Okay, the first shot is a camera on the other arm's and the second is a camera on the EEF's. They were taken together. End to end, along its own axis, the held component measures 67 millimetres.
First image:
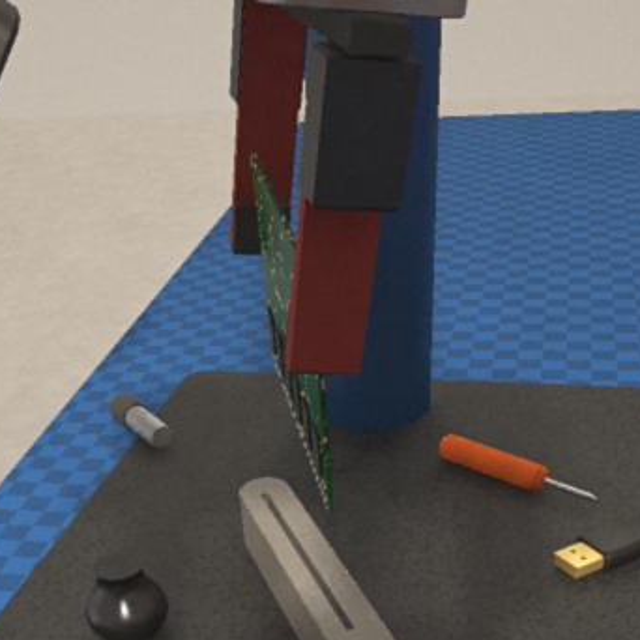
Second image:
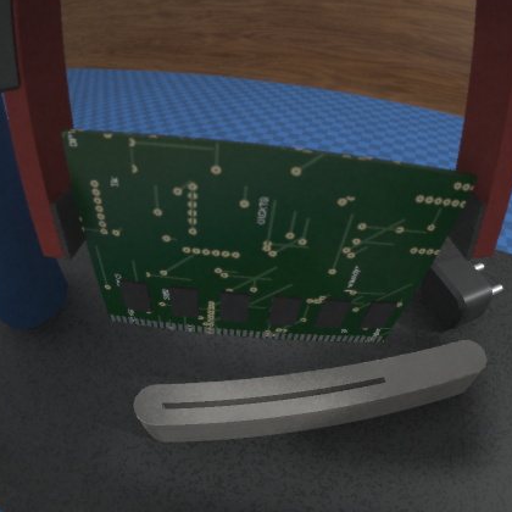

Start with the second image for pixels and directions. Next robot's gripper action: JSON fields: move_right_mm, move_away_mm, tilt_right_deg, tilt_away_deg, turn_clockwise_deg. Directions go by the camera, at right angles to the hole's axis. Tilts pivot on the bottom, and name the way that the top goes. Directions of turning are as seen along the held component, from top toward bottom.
{"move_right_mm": 9.6, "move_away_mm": -3.5, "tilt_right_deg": -7, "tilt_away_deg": 3, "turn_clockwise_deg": -8}
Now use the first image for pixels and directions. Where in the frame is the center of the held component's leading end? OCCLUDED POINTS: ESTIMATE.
(300, 429)
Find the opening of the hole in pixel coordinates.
(303, 554)
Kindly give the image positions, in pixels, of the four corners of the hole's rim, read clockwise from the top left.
(261, 495), (268, 494), (353, 626), (345, 628)
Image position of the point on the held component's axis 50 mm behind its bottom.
(286, 274)
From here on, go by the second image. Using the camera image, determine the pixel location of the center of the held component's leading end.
(248, 335)
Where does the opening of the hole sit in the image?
(276, 397)
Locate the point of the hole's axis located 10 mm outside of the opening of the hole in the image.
(277, 386)
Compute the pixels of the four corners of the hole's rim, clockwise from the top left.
(165, 403), (381, 377), (383, 382), (165, 409)
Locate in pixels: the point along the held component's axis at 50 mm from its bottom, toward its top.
(268, 215)
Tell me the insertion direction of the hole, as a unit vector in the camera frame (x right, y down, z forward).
[-0.01, 0.80, 0.60]
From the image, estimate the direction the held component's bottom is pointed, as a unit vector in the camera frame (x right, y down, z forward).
[-0.12, 0.77, 0.63]
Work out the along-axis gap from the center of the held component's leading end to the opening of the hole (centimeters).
3.98 cm
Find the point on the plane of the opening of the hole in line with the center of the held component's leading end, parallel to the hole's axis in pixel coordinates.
(252, 390)
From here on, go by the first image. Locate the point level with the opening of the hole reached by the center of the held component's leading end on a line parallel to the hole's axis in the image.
(307, 538)
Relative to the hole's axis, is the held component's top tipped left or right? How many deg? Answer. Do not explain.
Left, 2°
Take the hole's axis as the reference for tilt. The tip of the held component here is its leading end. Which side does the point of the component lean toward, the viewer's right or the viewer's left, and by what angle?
The viewer's right, 2°
